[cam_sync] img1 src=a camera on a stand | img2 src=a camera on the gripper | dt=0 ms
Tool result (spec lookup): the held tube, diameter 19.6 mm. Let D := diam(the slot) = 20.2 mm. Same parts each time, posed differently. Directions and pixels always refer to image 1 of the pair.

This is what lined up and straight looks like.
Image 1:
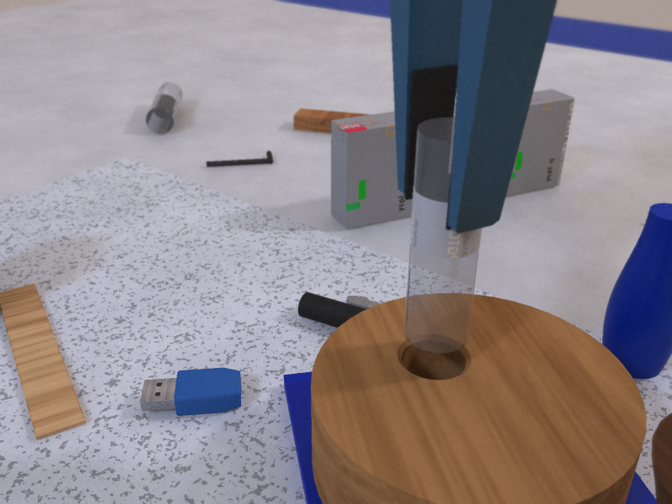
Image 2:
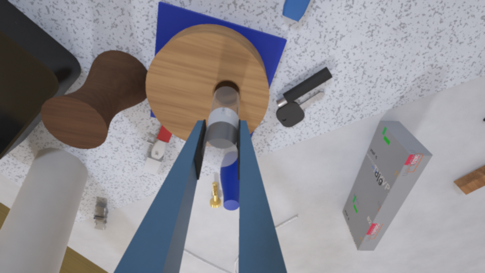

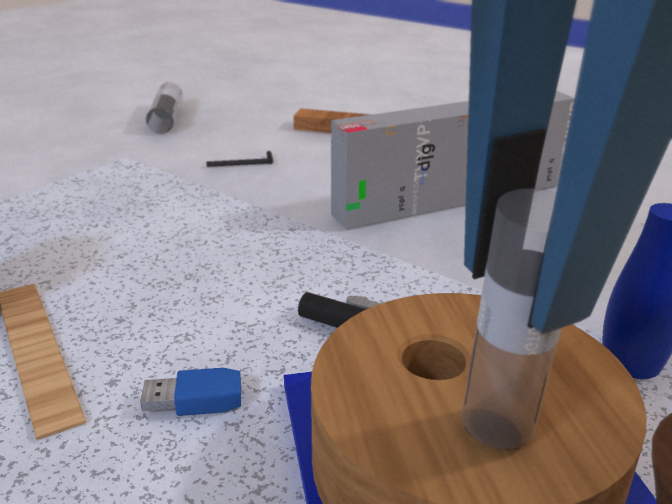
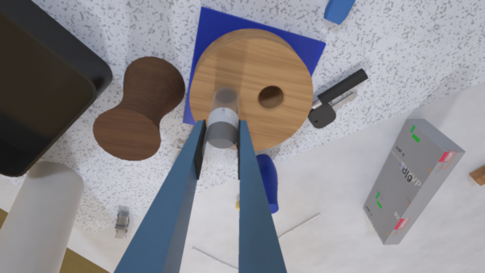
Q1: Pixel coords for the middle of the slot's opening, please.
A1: (434, 356)
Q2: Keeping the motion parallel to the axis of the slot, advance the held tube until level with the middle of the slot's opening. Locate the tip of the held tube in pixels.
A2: (496, 430)
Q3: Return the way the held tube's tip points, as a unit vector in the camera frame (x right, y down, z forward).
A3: [-0.02, 0.84, 0.54]
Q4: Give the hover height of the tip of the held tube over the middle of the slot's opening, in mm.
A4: 2.5 mm

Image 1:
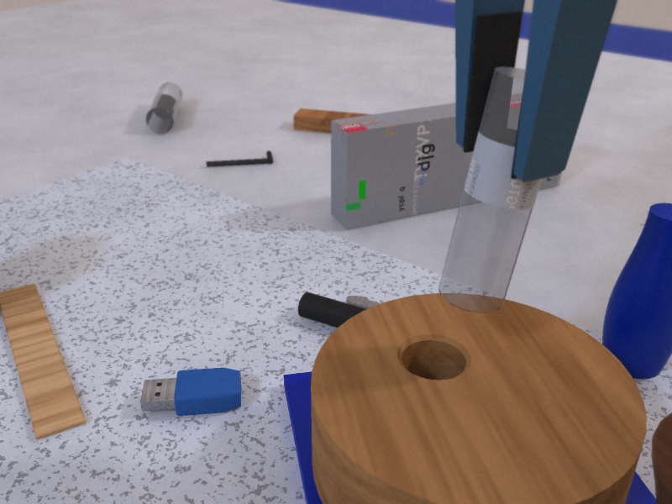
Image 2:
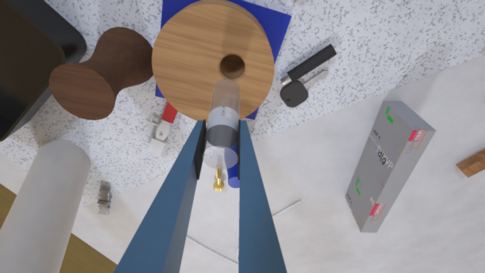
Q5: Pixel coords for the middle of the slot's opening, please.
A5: (434, 356)
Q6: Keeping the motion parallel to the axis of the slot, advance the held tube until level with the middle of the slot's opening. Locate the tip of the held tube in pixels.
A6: (463, 354)
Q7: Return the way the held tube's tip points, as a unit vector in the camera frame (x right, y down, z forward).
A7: [-0.16, 0.89, 0.43]
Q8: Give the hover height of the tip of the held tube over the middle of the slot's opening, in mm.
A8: 21.3 mm
